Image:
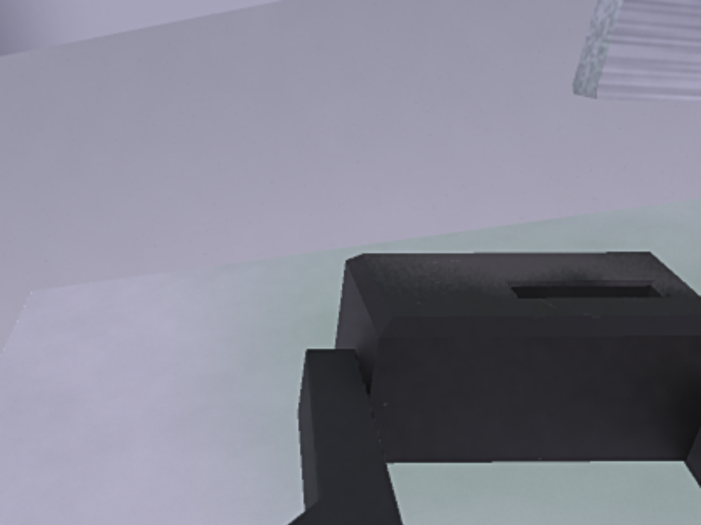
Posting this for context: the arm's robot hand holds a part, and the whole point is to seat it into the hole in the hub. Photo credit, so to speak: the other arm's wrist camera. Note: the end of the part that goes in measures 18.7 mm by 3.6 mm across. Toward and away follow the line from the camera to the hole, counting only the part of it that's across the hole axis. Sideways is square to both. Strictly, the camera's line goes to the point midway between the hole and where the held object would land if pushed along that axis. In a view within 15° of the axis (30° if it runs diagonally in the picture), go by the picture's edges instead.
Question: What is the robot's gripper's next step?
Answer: Tilt the part's tail end 9° toward the camera, pivoting on its tip. Twist it 20° clockwise, as seen from its tail end. Then guide it straight in.
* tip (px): x=643, y=99
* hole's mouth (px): x=587, y=288
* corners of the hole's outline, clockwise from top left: x=510, y=282, x=652, y=281, x=666, y=295, x=520, y=296
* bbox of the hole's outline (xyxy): [510, 281, 666, 296]
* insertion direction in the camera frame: [0.00, 0.83, 0.56]
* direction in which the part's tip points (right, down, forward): [-0.09, 0.89, 0.45]
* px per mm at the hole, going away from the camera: 3.2
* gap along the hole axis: 24.3 mm
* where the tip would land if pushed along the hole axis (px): x=587, y=288
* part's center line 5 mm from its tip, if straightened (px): x=656, y=53
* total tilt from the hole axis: 9°
